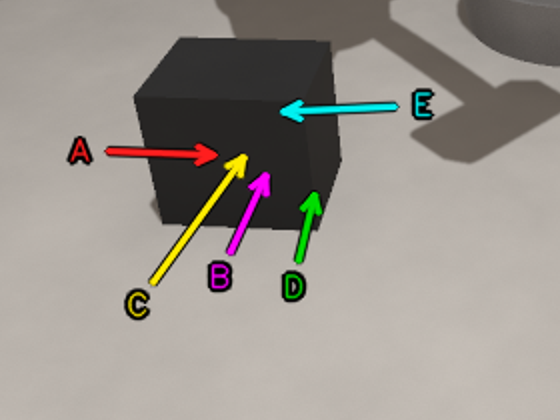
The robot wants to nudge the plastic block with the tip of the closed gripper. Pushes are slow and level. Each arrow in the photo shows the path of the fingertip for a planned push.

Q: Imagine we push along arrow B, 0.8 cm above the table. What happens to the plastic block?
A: It slides, and turns counterclockwise by about 25° (seen from above).
